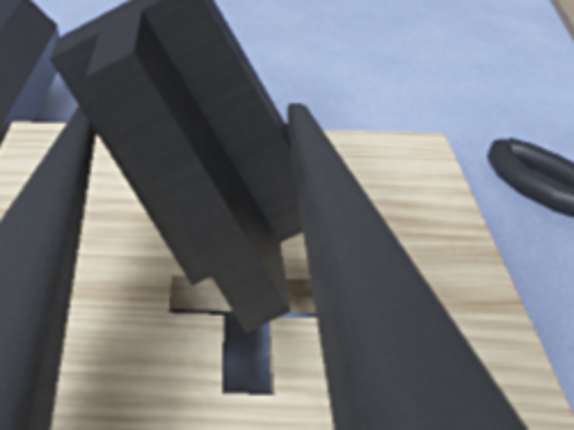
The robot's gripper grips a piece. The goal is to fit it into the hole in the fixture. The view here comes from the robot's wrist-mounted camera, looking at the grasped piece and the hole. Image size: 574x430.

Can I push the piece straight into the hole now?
No. Tilt the piece's rear end 29.4° right, pivoting on its tip. Twist it 2.4° clockwise, as seen from its rear end. Move the piece 2 mm left and 1 mm to the far side. Then push it straight in.
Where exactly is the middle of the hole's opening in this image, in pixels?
x=246, y=331
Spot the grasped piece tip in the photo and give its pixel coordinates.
x=262, y=267
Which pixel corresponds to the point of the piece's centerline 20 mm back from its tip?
x=195, y=155
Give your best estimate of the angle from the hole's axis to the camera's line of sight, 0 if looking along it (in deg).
49.2
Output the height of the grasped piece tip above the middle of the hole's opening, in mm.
12
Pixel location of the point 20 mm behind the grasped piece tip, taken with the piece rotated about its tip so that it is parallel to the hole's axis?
x=266, y=142
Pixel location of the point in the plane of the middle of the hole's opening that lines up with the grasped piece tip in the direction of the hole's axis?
x=260, y=335
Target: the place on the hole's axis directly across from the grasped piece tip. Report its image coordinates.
x=248, y=262
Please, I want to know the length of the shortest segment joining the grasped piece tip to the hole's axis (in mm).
2
